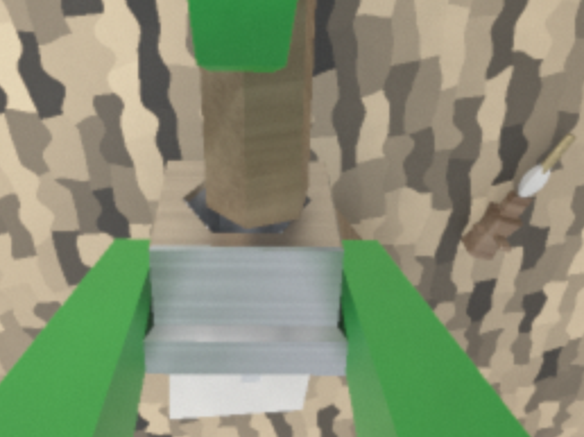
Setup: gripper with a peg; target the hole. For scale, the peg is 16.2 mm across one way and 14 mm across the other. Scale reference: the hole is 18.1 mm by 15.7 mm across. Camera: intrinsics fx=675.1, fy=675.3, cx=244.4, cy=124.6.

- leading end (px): (258, 196)
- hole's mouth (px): (246, 199)
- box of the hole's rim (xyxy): [190, 172, 302, 230]
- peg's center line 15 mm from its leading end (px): (258, 109)
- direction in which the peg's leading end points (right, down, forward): [0.01, 0.87, 0.49]
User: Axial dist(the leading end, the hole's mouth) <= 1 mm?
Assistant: yes
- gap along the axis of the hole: 0 mm
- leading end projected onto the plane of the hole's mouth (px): (258, 199)
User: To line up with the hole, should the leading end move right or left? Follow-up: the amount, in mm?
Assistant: 2 mm left
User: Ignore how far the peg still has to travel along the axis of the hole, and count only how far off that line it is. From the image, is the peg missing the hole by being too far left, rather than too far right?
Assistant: No
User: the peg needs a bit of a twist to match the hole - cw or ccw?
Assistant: cw
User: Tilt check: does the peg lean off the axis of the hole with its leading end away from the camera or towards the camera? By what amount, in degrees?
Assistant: 2° away
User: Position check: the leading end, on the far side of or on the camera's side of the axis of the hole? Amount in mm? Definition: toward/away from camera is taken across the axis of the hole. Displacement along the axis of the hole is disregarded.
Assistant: 0 mm
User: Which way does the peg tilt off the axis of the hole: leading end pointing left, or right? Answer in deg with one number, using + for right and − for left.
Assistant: +1
